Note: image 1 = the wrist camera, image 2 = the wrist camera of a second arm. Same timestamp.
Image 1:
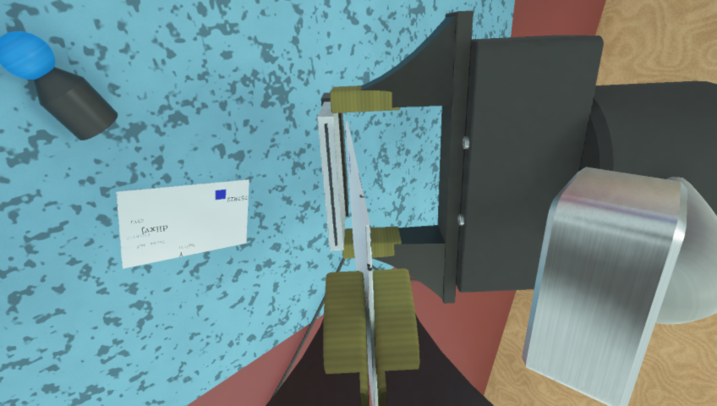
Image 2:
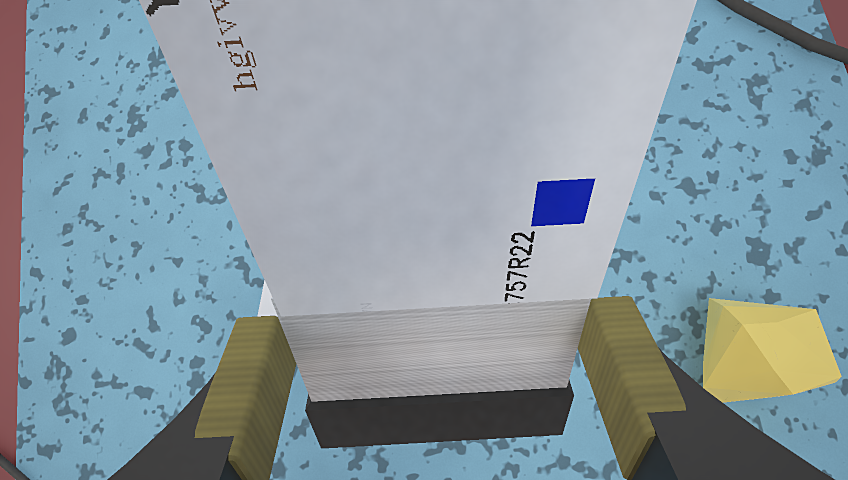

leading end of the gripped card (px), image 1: [350, 187]
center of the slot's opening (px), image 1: [331, 189]
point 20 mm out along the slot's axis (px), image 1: [328, 209]
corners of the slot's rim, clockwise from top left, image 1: [324, 126], [327, 125], [337, 244], [334, 244]
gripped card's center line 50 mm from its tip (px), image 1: [360, 250]
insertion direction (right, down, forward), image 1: [-0.03, -0.40, 0.91]
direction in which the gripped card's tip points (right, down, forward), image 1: [-0.09, -0.40, 0.91]
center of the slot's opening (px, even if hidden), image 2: [432, 276]
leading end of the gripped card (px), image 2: [439, 305]
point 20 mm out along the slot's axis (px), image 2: [427, 186]
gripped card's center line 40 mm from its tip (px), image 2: [428, 81]
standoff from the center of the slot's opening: 1 mm
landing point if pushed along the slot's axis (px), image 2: [439, 309]
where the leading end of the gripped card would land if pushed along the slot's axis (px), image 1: [350, 186]
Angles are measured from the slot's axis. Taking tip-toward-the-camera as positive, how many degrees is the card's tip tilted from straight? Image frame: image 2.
-4 degrees
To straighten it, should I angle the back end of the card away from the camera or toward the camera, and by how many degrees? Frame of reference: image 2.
Away from the camera, 4 degrees
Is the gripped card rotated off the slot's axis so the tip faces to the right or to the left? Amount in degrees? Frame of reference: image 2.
0°
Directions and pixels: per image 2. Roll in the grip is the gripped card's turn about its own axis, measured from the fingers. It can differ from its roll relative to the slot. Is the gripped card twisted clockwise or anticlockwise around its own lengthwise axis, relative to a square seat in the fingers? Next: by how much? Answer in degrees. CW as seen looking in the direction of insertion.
0°
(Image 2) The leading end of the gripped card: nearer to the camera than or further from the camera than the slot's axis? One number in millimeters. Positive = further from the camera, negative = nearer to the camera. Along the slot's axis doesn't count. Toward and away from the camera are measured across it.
-8
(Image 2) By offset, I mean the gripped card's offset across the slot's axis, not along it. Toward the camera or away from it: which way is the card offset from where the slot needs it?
Toward
